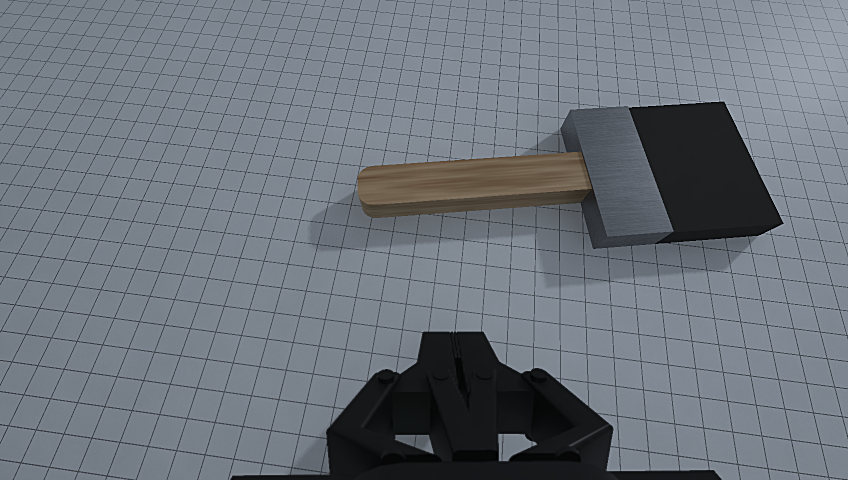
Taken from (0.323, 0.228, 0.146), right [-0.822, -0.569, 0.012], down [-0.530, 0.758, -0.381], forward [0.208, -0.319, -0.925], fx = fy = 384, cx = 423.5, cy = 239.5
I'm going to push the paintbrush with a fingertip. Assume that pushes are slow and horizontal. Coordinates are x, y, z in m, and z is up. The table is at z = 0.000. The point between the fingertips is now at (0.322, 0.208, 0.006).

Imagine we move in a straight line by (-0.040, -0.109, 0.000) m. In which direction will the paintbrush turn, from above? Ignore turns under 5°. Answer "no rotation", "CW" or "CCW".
CCW

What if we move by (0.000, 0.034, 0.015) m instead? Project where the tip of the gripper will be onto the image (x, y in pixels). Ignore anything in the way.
(392, 443)
